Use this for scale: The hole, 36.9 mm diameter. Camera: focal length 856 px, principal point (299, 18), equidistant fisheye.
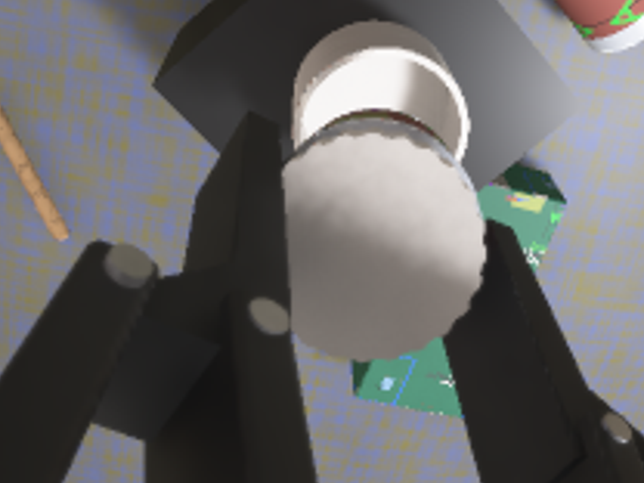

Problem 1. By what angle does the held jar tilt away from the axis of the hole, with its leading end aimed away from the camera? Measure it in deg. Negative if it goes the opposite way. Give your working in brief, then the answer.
If it were straight, the held jar would be seen about 27° from end-on
It's seen about 8° from end-on
Its rear end leans 27 - 8 = 19° toward the camera, so its leading end points away from the camera
So: 19

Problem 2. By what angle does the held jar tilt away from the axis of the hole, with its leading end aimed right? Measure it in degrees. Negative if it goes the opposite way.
2

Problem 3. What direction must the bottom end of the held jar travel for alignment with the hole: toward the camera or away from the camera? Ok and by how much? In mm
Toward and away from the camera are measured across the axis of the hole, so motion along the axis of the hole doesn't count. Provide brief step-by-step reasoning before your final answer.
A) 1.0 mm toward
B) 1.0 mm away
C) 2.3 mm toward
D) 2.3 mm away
Leading end at (375, 190), hole at (381, 132)
Gap along the axis ≈ 23.1 mm
Pushed straight in, it lands at (366, 145)
Its miss has a component of 9.4 px away from the camera
Scale that way ≈ 4.01 px/mm
Offset = 9.4 / 4.01 = 2.3 mm
So: C
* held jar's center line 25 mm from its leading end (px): (372, 210)
